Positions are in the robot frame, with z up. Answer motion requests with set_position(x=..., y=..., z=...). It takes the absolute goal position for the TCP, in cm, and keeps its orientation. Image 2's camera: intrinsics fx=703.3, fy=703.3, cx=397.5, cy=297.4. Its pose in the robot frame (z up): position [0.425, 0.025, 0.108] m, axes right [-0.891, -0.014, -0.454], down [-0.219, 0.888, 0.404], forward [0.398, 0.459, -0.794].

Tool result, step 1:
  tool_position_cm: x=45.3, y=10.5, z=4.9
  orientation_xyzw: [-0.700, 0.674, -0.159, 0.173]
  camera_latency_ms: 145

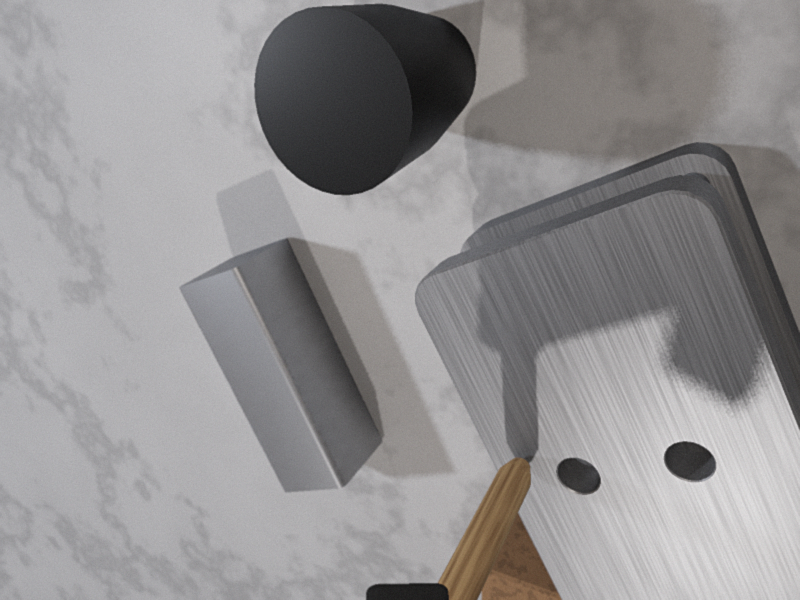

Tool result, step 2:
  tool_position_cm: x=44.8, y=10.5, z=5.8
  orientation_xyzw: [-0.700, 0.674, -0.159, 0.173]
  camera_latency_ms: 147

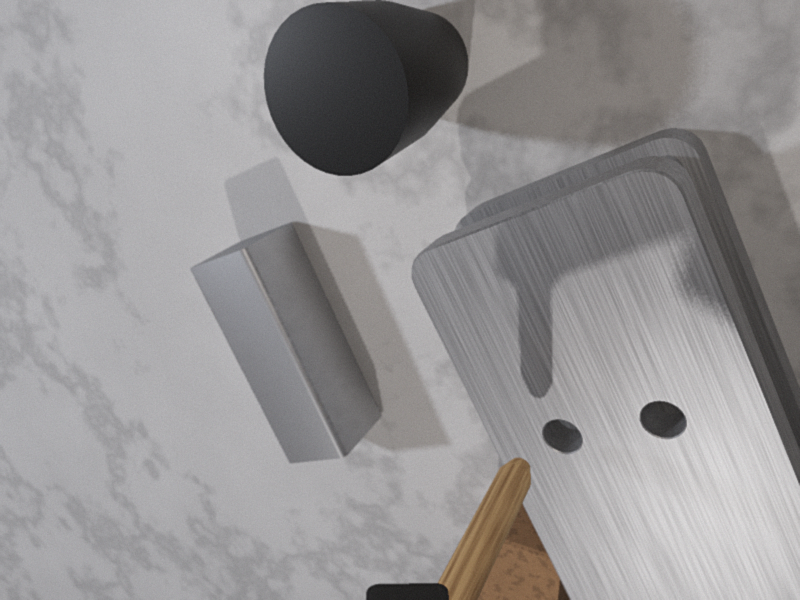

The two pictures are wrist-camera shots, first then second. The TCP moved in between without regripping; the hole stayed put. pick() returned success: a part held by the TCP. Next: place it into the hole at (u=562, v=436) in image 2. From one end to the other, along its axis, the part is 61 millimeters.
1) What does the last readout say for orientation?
[-0.700, 0.674, -0.159, 0.173]

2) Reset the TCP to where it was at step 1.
set_position(x=45.3, y=10.5, z=4.9)

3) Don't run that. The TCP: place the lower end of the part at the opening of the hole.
set_position(x=44.4, y=10.5, z=4.7)
